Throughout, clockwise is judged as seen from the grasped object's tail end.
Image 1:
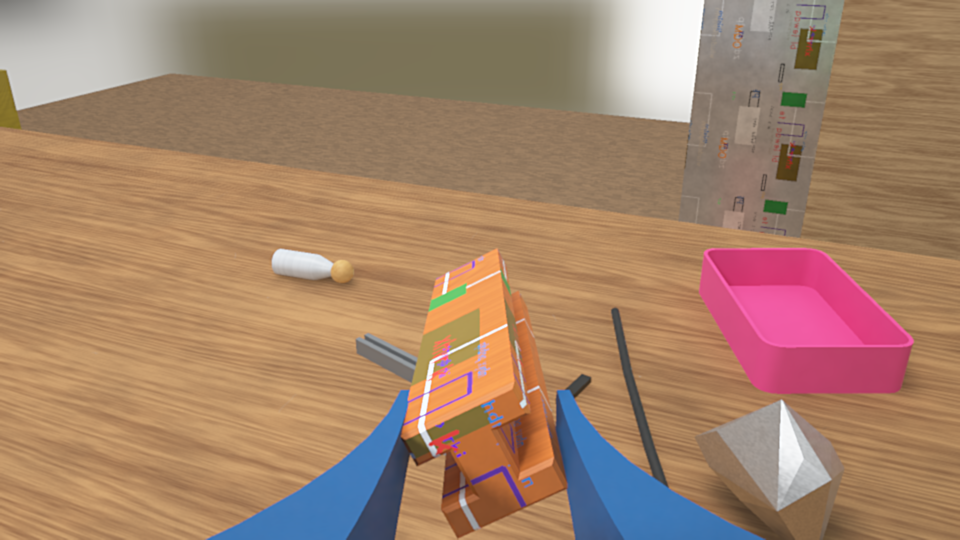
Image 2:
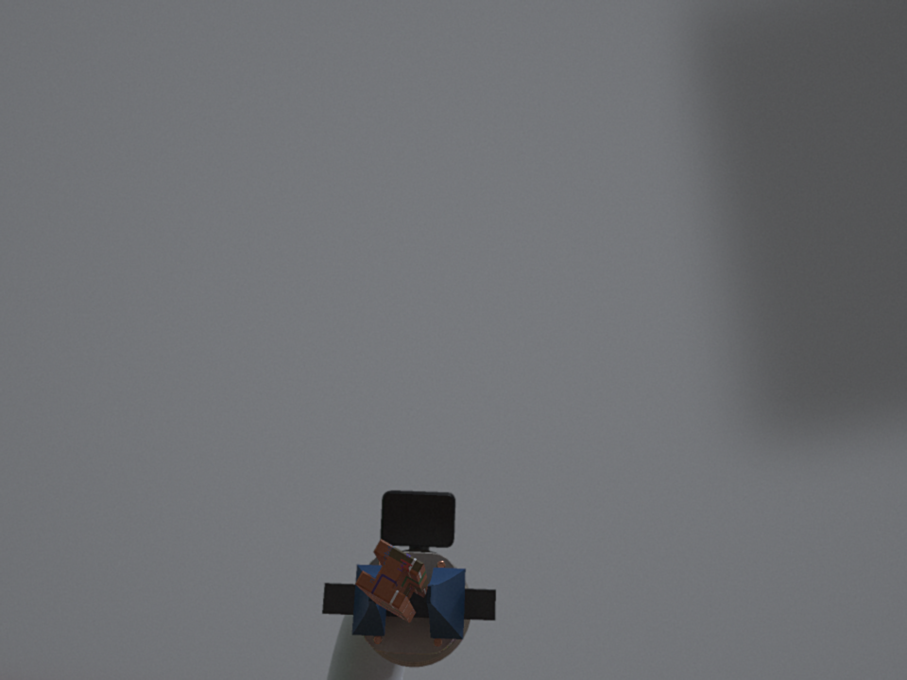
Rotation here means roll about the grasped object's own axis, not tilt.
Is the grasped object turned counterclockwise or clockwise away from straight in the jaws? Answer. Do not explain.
Counterclockwise
